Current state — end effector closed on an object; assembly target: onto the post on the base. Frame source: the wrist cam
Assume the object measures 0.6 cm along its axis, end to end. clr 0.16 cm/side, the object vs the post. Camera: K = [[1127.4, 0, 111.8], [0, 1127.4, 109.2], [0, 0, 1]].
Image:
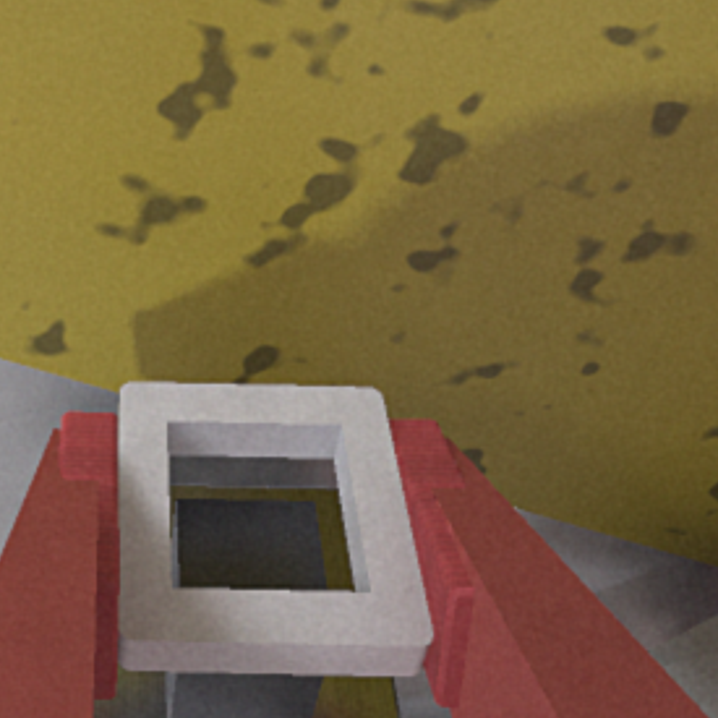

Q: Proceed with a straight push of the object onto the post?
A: Yes. It's lined up and straight, so slide it straight on.
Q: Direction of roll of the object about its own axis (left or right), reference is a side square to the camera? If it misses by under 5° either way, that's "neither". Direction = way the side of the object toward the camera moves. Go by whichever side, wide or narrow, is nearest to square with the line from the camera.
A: Right
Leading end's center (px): (256, 534)
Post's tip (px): (251, 564)
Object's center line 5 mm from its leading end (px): (261, 507)
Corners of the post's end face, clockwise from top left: (175, 498), (314, 501), (334, 638), (180, 635)
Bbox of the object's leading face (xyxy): [116, 415, 423, 678]
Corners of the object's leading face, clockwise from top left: (118, 415), (371, 421), (423, 678), (116, 672)
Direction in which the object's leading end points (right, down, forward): [-0.02, 0.78, 0.62]
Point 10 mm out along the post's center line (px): (260, 512)
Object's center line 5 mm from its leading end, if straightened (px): (261, 507)
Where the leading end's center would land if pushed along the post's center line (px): (250, 564)
